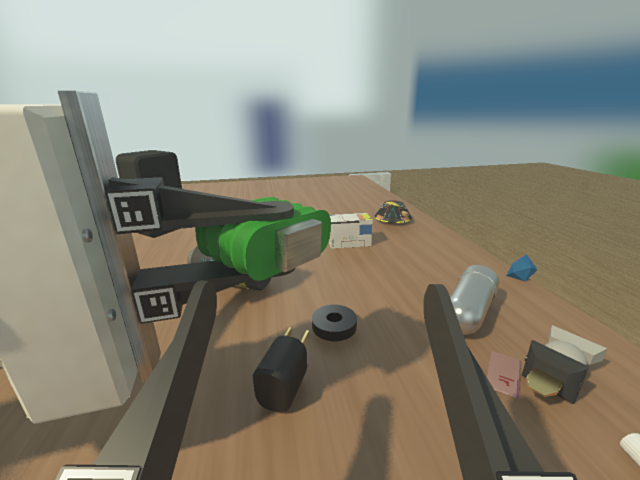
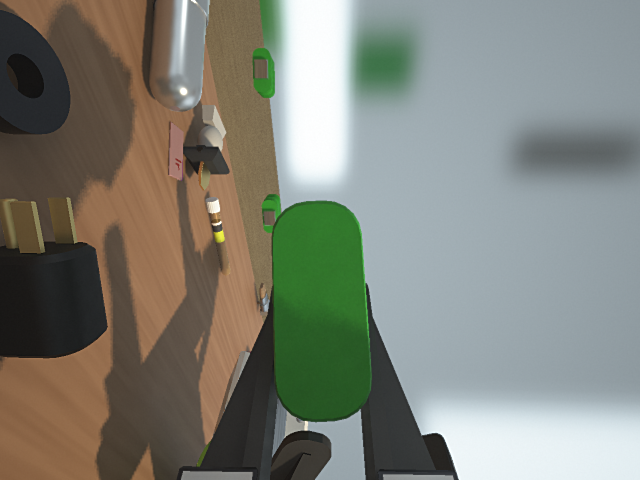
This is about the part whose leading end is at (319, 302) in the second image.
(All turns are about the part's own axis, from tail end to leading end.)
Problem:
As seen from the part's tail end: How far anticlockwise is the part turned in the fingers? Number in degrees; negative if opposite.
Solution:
3
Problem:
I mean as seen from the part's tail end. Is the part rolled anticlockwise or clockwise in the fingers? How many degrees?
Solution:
anticlockwise, 3°
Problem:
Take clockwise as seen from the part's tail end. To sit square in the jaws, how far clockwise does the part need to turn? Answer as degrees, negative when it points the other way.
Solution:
3
